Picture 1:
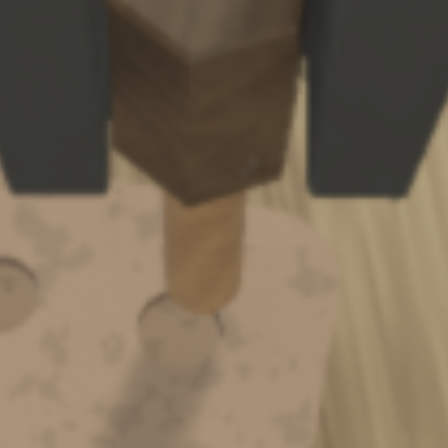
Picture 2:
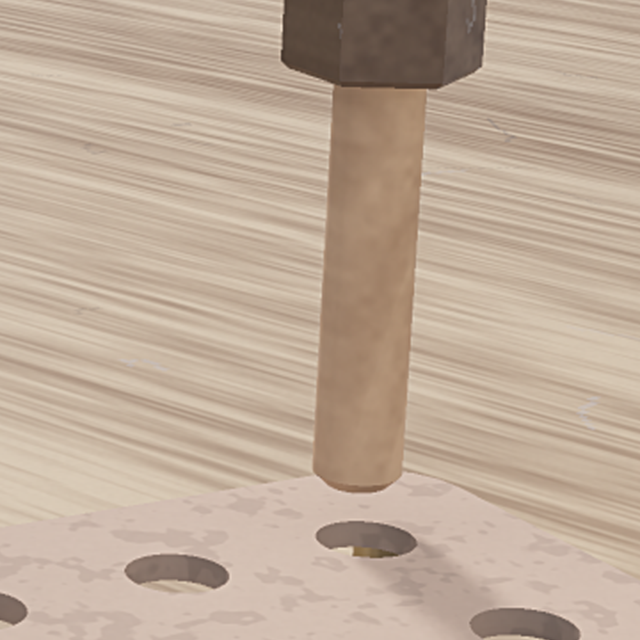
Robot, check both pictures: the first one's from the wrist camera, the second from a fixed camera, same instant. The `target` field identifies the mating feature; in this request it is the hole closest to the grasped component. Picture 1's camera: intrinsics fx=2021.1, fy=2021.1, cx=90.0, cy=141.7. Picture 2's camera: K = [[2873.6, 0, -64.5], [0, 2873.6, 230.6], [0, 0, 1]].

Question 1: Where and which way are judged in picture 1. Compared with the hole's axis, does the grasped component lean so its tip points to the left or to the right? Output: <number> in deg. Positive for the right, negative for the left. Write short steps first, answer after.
Tip at (202, 282)
30 mm back along its center line: (206, 124)
If it were straight, that would be at (211, 124)
The difference has a component of 4.6 px to the left
At about 14.15 px/mm, that's 4.6 / 14.15 = 0.3 mm
Its upper end leans asin(0.3 / 30) = 1° that way, so its tip points to the right
Answer: +1
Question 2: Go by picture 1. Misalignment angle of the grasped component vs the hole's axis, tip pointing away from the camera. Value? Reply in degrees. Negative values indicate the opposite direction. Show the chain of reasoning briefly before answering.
If it were straight, the grasped component would be seen about 22° from end-on
It's seen about 22° from end-on
Its upper end leans 22 - 22 = 0°
Answer: 0
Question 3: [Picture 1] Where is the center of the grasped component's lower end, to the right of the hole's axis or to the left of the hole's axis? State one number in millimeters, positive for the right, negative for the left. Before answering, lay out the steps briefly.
Tip at (202, 282), hole at (178, 328)
Gap along the axis ≈ 2.9 mm
Pushed straight in, it lands at (202, 294)
Its miss has a component of 21.9 px to the right
Scale that way ≈ 11.76 px/mm
Offset = 21.9 / 11.76 = 1.9 mm
Answer: +1.9
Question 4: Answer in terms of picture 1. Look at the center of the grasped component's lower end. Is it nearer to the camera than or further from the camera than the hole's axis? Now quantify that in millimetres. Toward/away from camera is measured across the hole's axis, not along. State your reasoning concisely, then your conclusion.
Picture 1: tip at (202, 282), hole at (178, 328)
Picture 2: tip at (356, 482), hole at (366, 539)
Let g be the gap along the axis, d the offset away from picture 1's camera, and s the offset to the right in picture 1
s ≈ 1.9 mm
In picture 1 it looks 4.0 mm out along the axis: 0.35 g + 0.94 d - 0.01 s = 4.0
In picture 2 it looks 4.0 mm out along the axis: 0.94 g + 0.25 d + 0.25 s = 4.0
Solving: g = 2.9 mm, d = 3.2 mm
Answer: 3.2 mm further
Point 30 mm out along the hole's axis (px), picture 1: (182, 181)
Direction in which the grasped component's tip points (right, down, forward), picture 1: [0.04, 0.43, 0.90]
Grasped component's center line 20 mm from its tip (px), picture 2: (372, 213)
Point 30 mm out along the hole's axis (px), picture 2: (394, 126)
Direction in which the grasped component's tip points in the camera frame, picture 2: [-0.02, 0.96, 0.27]
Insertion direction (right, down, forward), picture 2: [-0.03, 0.97, 0.26]
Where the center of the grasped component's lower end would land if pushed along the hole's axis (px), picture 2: (353, 520)
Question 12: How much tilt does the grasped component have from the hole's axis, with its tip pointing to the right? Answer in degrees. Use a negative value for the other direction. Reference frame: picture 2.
0
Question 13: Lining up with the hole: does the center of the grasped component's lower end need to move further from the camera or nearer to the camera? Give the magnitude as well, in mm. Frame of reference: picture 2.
3.5 mm nearer
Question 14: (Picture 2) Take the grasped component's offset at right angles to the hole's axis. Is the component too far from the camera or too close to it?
Too far from the camera, by 3.5 mm.
